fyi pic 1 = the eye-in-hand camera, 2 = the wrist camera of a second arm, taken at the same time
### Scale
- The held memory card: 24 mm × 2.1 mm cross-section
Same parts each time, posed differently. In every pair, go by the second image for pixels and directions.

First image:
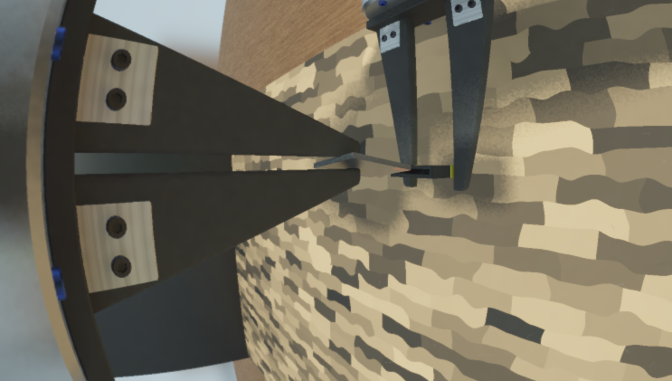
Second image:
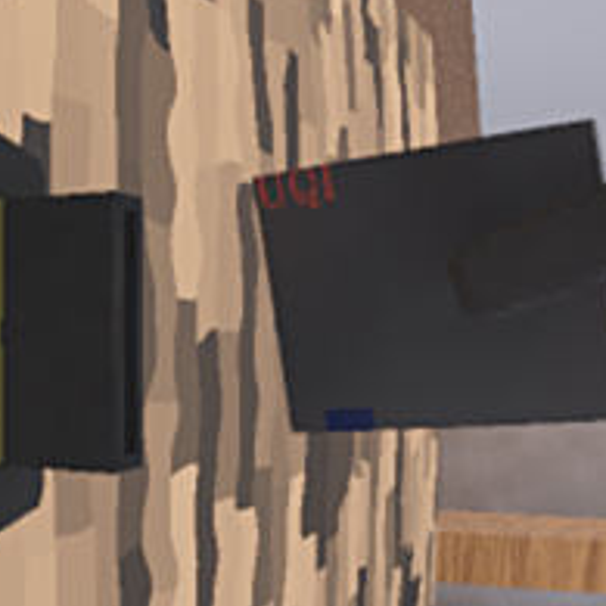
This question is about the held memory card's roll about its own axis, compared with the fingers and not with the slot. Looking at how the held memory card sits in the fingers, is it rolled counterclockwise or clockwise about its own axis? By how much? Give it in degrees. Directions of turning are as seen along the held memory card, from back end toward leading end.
9.3° counterclockwise
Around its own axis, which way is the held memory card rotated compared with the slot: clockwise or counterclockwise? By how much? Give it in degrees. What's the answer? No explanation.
9.6° counterclockwise
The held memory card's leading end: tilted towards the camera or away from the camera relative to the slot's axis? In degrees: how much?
8.3° away
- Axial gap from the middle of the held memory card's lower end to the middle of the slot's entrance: 15 mm

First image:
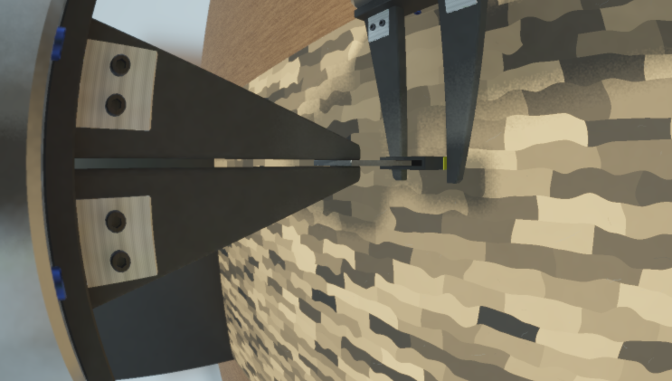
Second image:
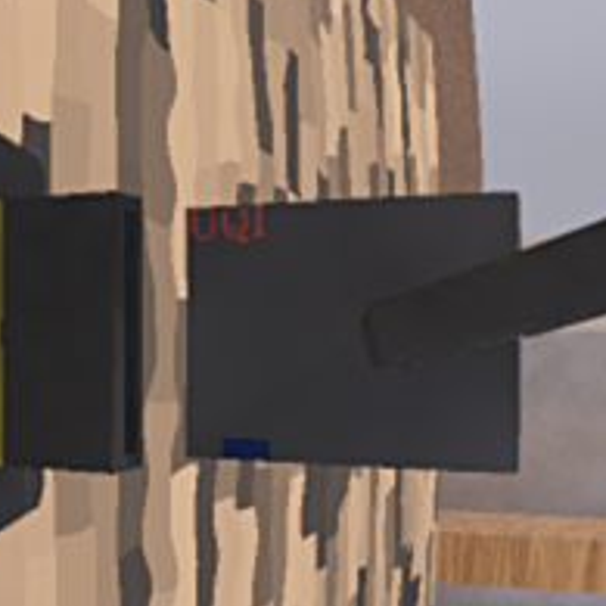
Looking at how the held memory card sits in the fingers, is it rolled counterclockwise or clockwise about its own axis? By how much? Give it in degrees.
0.0°
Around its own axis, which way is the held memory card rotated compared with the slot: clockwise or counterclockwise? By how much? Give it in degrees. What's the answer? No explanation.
0.0°
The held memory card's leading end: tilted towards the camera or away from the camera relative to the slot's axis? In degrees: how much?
0.0°
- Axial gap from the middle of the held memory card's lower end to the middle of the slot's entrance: 6 mm

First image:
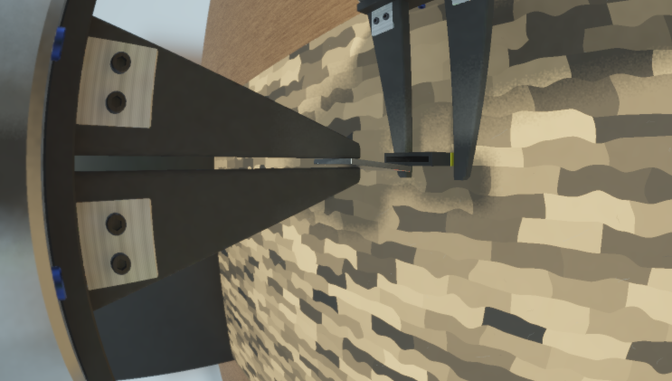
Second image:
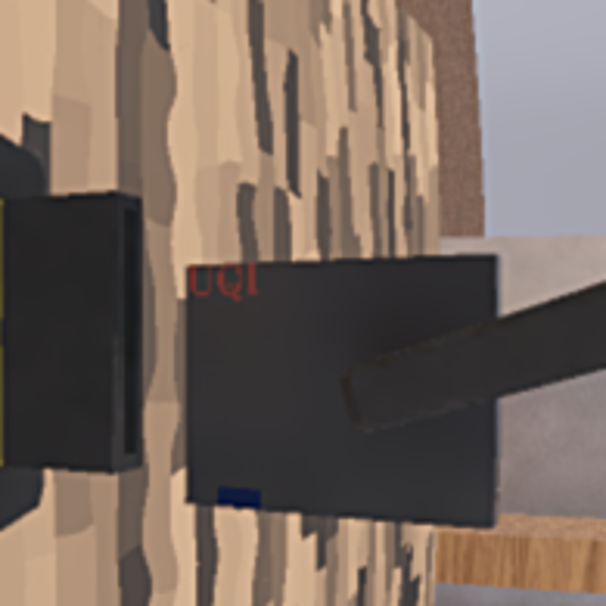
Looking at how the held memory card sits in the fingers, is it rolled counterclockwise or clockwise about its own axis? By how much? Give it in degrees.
0.0°
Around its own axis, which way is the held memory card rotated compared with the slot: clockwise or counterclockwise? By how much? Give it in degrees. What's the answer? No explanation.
0.0°
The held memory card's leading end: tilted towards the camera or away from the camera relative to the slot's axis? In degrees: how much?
5.4° away
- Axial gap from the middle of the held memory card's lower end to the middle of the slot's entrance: 4 mm
